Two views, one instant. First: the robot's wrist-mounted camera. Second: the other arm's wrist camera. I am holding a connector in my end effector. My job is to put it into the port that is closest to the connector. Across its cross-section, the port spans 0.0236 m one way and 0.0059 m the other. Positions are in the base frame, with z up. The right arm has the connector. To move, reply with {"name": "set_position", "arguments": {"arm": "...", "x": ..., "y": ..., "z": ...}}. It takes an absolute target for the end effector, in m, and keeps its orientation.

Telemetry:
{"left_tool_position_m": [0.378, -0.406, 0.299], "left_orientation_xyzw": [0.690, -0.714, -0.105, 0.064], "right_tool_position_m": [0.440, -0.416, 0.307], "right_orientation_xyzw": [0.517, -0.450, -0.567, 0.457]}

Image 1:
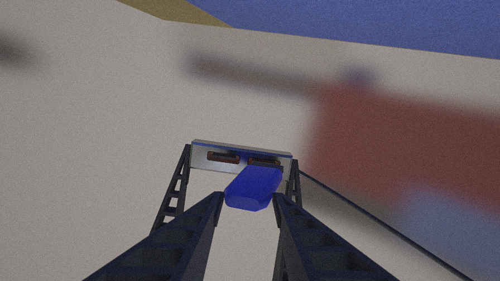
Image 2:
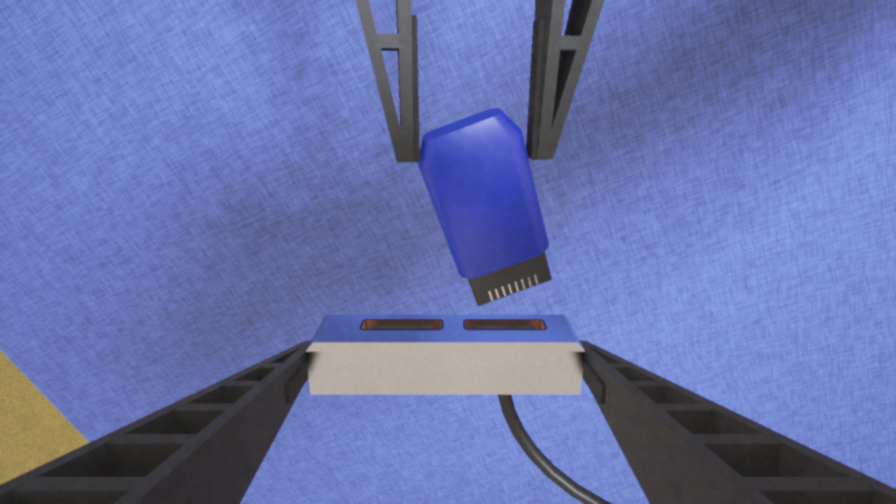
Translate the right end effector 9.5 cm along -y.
{"name": "set_position", "arguments": {"arm": "right", "x": 0.440, "y": -0.511, "z": 0.307}}

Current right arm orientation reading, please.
[0.517, -0.450, -0.567, 0.457]
